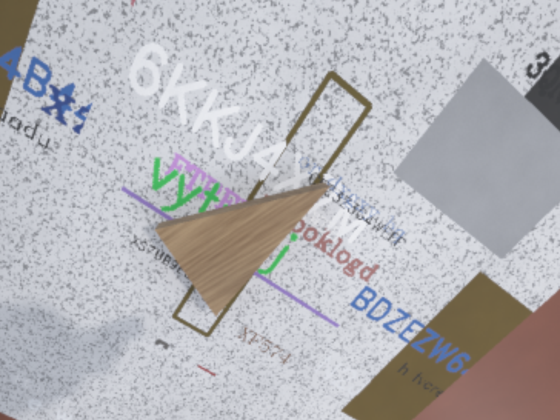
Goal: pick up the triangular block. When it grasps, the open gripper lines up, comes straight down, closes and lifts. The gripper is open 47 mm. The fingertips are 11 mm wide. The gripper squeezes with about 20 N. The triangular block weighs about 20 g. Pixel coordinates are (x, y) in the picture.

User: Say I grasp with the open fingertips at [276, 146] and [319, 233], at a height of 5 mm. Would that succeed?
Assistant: Yes
